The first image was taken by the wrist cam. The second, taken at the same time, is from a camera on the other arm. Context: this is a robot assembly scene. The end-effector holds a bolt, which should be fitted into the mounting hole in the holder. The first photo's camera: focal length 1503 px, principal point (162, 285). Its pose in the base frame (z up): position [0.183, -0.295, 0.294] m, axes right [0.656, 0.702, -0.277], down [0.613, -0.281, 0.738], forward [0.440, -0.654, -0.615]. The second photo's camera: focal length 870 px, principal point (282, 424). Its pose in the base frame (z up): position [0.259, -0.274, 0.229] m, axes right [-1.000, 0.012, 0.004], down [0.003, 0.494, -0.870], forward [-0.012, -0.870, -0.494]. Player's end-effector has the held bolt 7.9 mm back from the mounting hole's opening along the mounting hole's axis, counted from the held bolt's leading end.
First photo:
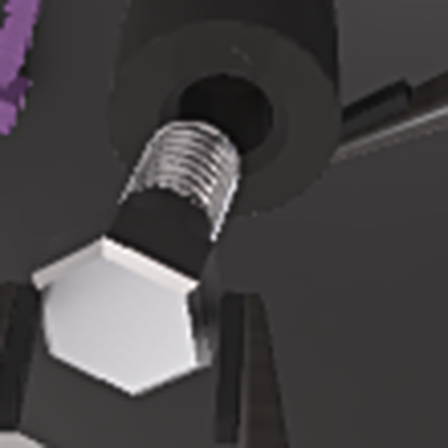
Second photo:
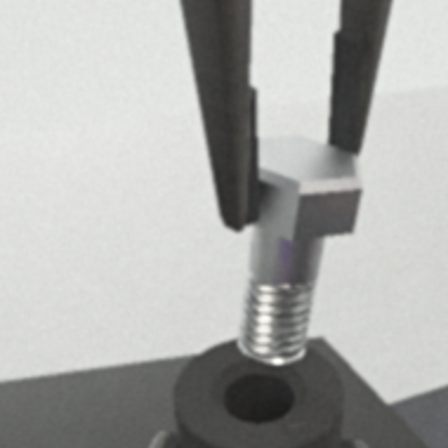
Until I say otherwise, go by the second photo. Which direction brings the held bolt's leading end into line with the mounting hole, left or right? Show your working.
Tip at (271, 346), mounting hole at (258, 389)
Gap along the axis ≈ 7.9 mm
Pushed straight in, it lands at (271, 380)
Its miss has a component of 12.7 px right
Scale that way ≈ 5.64 px/mm
Offset = 12.7 / 5.64 = 2.3 mm
=> left
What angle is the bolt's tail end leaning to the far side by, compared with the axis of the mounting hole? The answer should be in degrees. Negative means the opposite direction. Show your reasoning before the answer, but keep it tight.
Tip at (271, 346)
30 mm back along its center line: (297, 180)
If it were straight, that would be at (269, 191)
The difference has a component of 15.2 px to the far side
At about 3.56 px/mm, that's 15.2 / 3.56 = 4.3 mm
Its tail end leans asin(4.3 / 30) = 8° that way, so its tip points to the near side
=> 8
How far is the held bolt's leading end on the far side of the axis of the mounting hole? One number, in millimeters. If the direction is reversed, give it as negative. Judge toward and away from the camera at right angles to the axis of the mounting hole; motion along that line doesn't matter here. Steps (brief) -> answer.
The second photo: tip at (271, 346), mounting hole at (258, 389)
The first photo: tip at (195, 158), mounting hole at (223, 125)
Let g be the gap along the axis, d the offset away from the second photo's camera, and s the offset to the right in the second photo
s ≈ 2.3 mm
In the second photo it looks 7.3 mm out along the axis: 0.72 g + 0.69 d - 0.01 s = 7.3
In the first photo it looks -3.3 mm across the axis (right is positive): -0.73 d - 0.69 s = -3.3
Solving: g = 7.9 mm, d = 2.3 mm
=> 2.3
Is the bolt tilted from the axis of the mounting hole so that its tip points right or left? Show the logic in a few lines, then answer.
Tip at (271, 346)
30 mm back along its center line: (297, 180)
If it were straight, that would be at (269, 191)
The difference has a component of 28.8 px right
At about 6.71 px/mm, that's 28.8 / 6.71 = 4.3 mm
Its tail end leans asin(4.3 / 30) = 8° that way, so its tip points left
=> left
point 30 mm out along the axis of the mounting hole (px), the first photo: (214, 271)
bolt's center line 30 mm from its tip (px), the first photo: (127, 306)
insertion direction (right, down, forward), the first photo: [0.06, -0.63, 0.77]
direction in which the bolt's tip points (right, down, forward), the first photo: [0.26, -0.60, 0.75]
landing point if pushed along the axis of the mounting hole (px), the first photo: (197, 124)
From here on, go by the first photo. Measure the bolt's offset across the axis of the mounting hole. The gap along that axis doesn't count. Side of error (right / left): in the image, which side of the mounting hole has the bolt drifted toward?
Left
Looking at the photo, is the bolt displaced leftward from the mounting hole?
Yes
